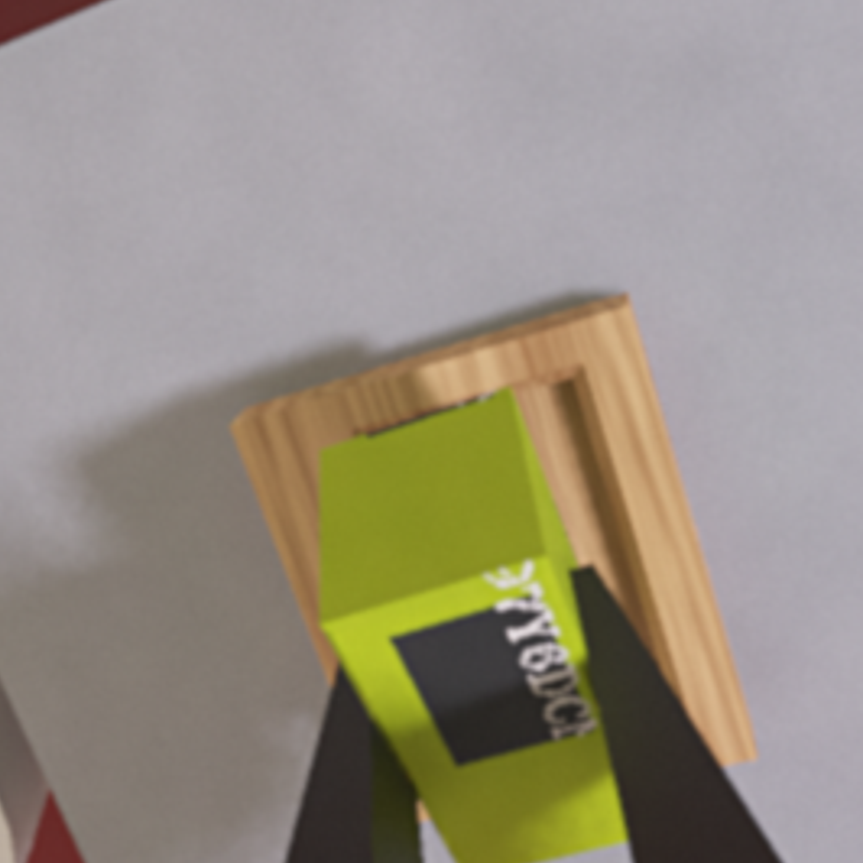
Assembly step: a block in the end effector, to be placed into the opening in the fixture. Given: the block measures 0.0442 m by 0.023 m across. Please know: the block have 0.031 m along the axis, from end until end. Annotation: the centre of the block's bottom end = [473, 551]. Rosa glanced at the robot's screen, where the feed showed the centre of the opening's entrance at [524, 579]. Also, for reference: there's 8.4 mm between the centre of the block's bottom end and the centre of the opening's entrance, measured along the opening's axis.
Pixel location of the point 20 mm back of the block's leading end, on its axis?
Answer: [490, 666]

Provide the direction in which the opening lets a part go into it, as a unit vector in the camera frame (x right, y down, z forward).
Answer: [0.22, -0.36, 0.91]

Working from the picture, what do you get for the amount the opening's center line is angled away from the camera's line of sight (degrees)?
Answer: 24.0°

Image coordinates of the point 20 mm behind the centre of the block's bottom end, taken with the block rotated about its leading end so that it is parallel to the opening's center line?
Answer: [453, 620]

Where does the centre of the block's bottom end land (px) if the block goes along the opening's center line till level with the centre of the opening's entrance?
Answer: [481, 526]

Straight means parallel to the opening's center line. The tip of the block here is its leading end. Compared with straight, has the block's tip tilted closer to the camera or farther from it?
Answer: Closer to the camera.

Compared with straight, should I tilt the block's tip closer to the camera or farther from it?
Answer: Farther from the camera.

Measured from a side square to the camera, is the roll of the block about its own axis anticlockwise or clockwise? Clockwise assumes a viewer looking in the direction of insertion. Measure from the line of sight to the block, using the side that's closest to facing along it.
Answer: anticlockwise

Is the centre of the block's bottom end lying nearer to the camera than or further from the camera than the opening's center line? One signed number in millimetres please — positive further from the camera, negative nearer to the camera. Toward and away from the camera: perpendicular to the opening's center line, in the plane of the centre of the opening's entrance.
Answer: -6

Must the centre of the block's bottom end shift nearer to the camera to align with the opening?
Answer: no

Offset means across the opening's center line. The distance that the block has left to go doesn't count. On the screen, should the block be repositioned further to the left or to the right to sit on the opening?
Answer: It should be repositioned further to the right.

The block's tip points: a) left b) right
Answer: a
